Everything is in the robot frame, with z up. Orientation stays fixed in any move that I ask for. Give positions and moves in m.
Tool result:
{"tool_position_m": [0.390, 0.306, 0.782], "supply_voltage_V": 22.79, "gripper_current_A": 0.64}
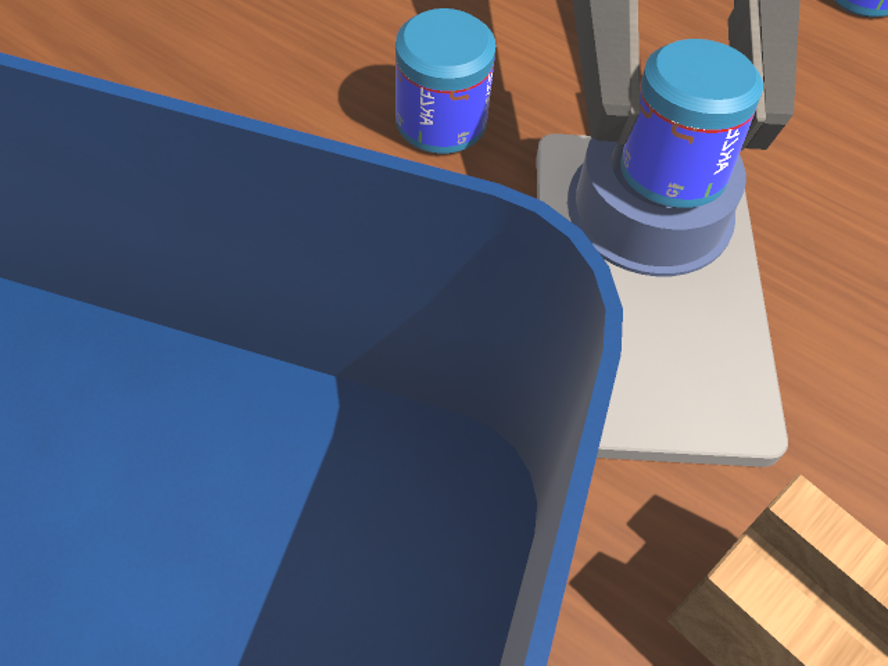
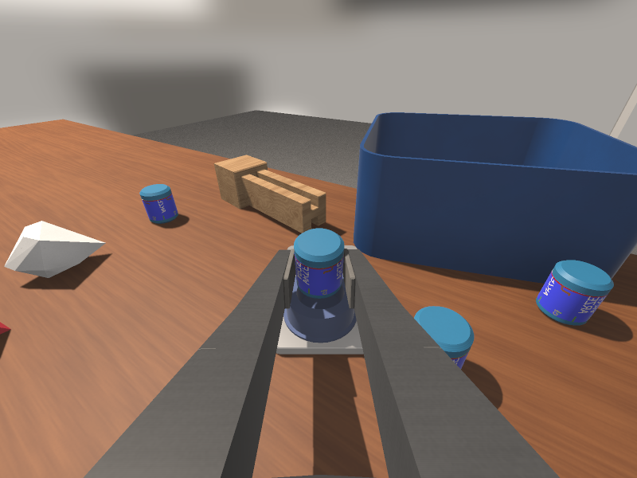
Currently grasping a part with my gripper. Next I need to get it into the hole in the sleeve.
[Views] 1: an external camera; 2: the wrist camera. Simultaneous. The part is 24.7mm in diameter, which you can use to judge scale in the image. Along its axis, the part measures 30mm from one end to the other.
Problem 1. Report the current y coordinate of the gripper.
0.306 m

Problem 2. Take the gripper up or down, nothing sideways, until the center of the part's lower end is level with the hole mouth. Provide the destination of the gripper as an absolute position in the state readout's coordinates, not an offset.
[0.390, 0.306, 0.780]
